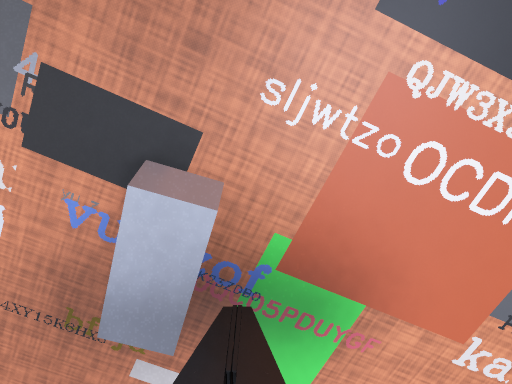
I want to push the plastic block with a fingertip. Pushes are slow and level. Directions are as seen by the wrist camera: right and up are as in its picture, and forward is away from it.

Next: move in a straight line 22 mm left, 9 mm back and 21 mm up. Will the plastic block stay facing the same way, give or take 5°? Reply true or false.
true

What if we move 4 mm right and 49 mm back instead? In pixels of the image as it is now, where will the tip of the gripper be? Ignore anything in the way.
(247, 371)
